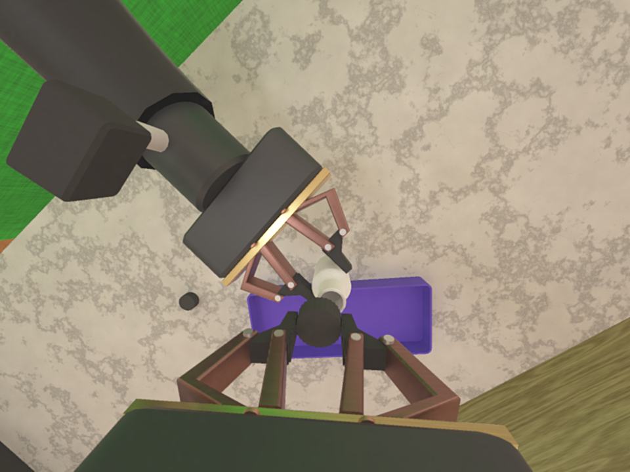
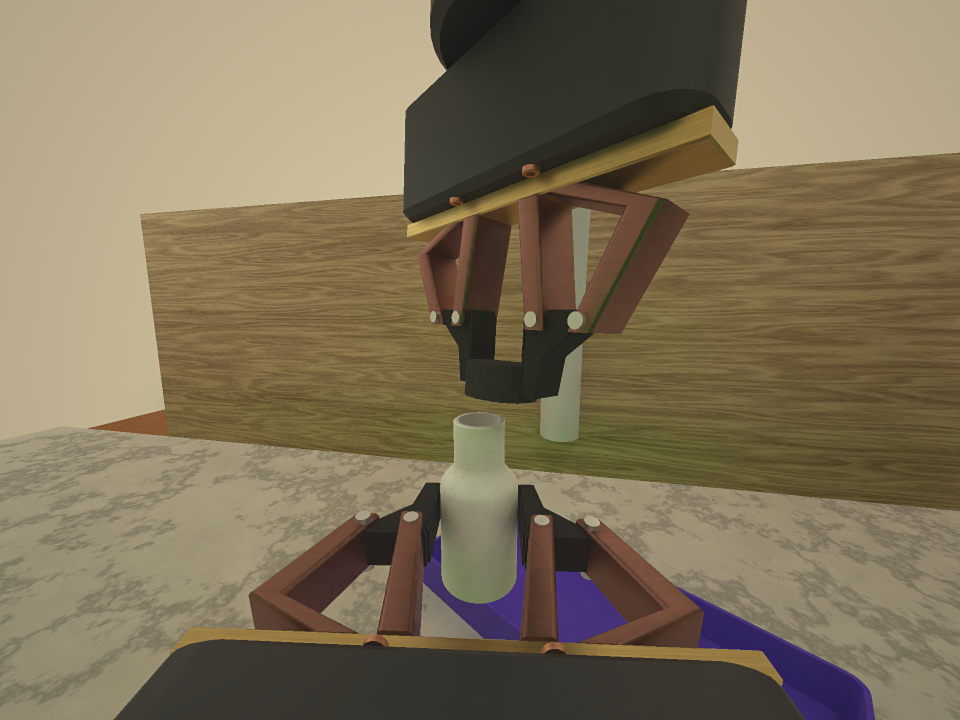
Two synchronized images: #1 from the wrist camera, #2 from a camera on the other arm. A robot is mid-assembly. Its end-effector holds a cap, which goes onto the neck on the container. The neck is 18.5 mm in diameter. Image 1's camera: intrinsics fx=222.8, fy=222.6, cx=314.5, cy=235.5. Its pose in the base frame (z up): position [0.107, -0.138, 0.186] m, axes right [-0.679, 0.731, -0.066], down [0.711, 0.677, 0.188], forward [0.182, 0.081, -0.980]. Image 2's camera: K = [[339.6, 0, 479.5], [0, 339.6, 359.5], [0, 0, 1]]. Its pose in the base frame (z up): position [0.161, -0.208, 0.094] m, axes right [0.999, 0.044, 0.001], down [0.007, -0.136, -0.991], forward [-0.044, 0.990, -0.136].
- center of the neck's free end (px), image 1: (331, 302)
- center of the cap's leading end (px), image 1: (319, 315)
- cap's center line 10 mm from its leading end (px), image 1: (318, 326)
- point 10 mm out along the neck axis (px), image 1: (331, 310)
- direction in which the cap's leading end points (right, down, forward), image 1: [0.07, -0.30, 0.95]
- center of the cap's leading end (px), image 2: (500, 396)
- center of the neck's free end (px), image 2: (479, 419)
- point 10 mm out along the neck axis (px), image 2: (479, 392)
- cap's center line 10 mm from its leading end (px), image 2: (503, 367)
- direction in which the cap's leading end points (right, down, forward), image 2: [-0.09, 0.99, 0.06]
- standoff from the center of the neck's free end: 9.3 mm
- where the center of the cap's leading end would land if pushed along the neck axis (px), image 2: (500, 421)
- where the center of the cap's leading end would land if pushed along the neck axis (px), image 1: (320, 307)
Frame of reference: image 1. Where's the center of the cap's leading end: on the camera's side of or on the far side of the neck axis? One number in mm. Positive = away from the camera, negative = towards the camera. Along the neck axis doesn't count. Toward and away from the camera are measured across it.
4.1
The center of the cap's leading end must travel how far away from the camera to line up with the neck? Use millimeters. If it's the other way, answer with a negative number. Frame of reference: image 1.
-4.1
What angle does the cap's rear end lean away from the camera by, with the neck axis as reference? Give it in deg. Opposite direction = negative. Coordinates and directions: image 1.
7
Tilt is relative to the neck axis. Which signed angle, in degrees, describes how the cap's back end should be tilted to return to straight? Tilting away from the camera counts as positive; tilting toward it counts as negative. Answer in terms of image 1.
-7°
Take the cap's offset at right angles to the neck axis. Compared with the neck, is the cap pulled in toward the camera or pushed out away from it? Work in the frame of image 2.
Pulled in
